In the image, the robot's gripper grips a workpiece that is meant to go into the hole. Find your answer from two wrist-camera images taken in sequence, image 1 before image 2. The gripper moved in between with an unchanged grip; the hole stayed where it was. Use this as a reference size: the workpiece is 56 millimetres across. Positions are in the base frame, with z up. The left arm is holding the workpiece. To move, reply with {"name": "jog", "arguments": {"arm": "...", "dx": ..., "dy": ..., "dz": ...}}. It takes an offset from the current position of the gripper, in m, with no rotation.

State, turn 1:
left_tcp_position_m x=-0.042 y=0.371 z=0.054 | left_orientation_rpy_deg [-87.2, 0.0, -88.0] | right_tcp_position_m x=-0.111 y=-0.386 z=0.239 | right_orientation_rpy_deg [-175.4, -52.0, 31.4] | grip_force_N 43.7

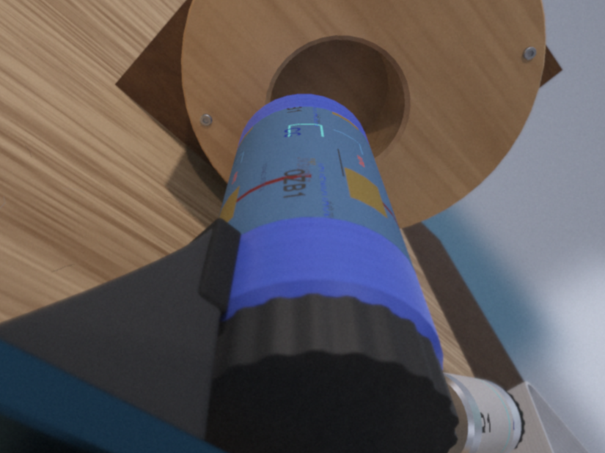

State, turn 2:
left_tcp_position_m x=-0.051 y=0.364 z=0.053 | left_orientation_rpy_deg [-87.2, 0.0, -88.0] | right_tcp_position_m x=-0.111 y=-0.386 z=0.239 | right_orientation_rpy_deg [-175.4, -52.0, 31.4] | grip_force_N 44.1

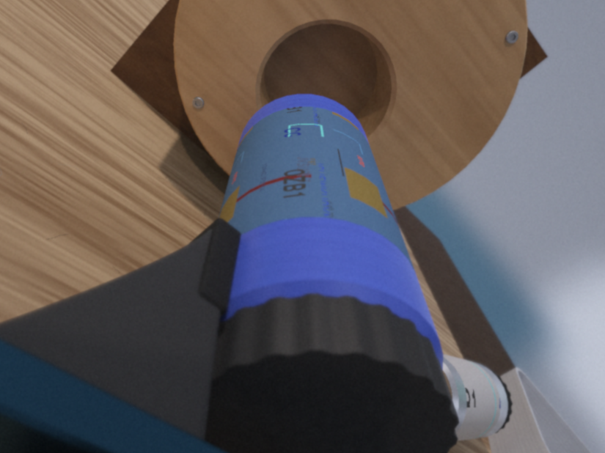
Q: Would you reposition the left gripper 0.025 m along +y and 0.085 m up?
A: {"name": "jog", "arguments": {"arm": "left", "dx": 0.000, "dy": 0.025, "dz": 0.085}}
